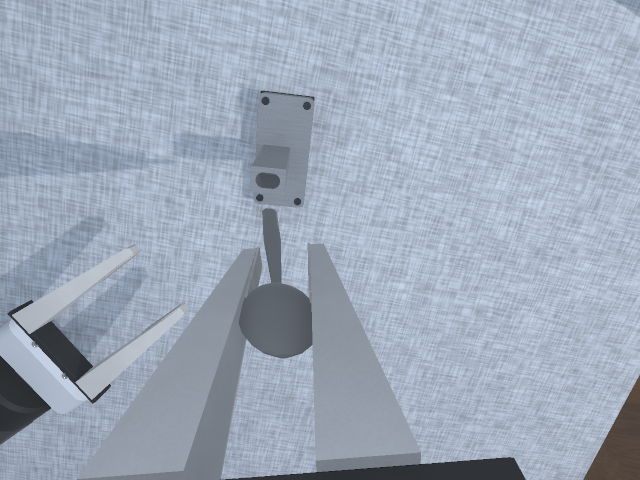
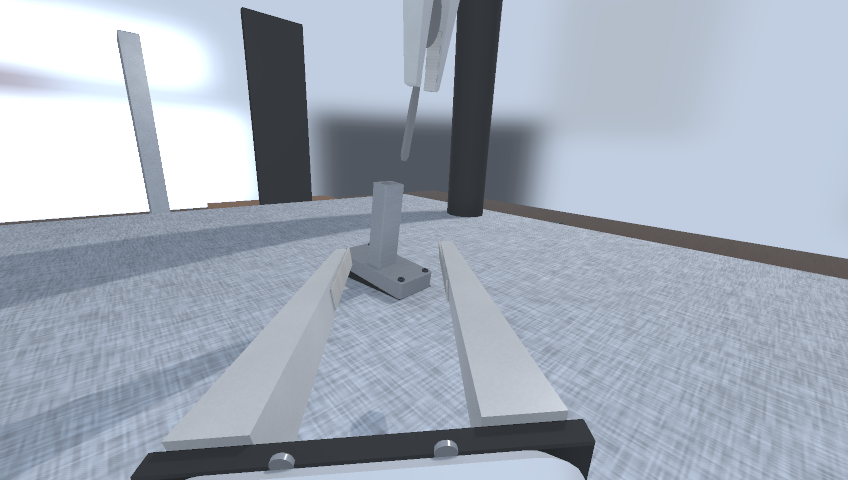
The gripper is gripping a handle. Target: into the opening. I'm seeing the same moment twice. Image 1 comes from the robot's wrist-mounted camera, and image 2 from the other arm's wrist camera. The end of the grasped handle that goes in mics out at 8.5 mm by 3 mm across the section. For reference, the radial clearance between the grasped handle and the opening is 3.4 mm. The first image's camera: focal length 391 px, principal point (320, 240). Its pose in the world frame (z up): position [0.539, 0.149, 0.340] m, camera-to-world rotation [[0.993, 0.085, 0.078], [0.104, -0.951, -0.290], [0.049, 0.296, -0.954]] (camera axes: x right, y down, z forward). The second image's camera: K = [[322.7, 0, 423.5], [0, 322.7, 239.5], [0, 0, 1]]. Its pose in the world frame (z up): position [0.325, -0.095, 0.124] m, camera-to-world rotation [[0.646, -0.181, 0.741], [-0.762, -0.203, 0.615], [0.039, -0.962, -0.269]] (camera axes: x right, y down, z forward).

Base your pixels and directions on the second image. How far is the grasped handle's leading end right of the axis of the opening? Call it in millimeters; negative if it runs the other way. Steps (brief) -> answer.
Leading end at (403, 160), opening at (389, 183)
Gap along the axis ≈ 21.2 mm
Pushed straight in, it lands at (401, 185)
Its miss has a component of 12.4 px right
Scale that way ≈ 1.17 px/mm
Offset = 12.4 / 1.17 = 10.6 mm
So: 10.6
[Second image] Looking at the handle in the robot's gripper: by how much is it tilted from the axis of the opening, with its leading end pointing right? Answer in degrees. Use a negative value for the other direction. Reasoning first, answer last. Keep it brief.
Leading end at (403, 160)
50 mm back along its center line: (414, 97)
If it were straight, that would be at (410, 95)
The difference has a component of 5.1 px right
At about 1.27 px/mm, that's 5.1 / 1.27 = 4.0 mm
Its tail end leans asin(4.0 / 50) = 5° that way, so its leading end points left
So: -5
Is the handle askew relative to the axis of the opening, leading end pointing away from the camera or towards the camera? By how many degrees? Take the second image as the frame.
5° towards
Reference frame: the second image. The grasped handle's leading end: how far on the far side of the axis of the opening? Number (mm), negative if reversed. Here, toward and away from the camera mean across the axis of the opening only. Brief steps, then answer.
The second image: leading end at (403, 160), opening at (389, 183)
The first image: leading end at (269, 209), opening at (267, 180)
Let g be the gap along the axis, d the offset away from the second image's camera, and s the offset to the right in the second image
s ≈ 10.6 mm
In the second image it looks 19.8 mm out along the axis: 0.98 g + 0.18 d = 19.8
In the first image it looks 15.8 mm out along the axis: 0.27 g - 0.82 d + 0.5 s = 15.8
Solving: g = 21.3 mm, d = -5.8 mm
So: -5.8
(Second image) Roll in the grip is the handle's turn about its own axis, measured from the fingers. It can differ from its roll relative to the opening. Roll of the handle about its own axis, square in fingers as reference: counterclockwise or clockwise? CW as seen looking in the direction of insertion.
clockwise
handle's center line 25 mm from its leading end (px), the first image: (270, 225)
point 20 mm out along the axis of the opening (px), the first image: (264, 189)
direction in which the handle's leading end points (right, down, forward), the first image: [-0.15, -0.40, 0.90]
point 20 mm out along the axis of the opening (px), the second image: (391, 159)
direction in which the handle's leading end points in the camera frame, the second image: [-0.19, 0.95, 0.25]
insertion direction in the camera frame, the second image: [-0.12, 0.93, 0.33]
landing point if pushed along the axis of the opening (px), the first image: (271, 198)
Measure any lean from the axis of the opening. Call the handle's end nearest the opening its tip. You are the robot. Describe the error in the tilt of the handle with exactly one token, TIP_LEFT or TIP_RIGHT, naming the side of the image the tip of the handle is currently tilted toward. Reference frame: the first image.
TIP_LEFT
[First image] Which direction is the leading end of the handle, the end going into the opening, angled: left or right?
left
